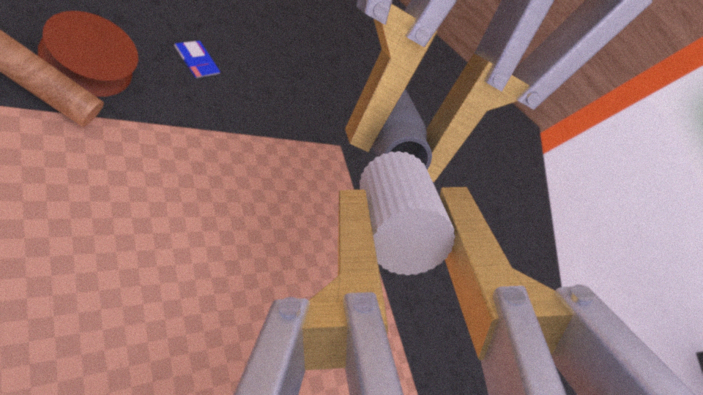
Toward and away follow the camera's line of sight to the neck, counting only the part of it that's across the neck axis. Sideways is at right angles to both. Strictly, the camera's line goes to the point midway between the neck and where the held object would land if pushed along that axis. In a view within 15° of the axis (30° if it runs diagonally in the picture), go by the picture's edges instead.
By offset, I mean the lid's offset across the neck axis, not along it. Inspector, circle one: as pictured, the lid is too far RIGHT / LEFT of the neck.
Left
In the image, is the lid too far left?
Yes
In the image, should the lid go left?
No
